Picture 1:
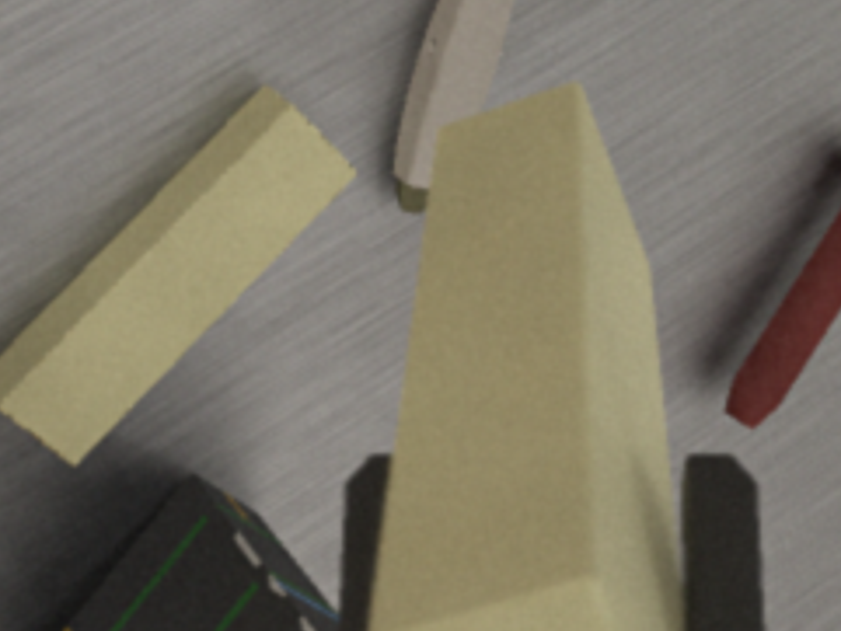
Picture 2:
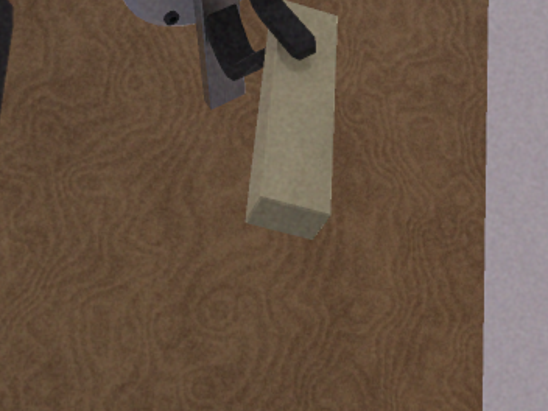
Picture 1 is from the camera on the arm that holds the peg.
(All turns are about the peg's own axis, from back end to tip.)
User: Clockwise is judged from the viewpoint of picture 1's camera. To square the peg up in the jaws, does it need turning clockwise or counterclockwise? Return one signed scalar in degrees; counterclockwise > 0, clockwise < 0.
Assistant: -19.9
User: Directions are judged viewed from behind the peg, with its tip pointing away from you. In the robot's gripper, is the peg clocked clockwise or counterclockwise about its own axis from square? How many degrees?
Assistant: 19.9° counterclockwise
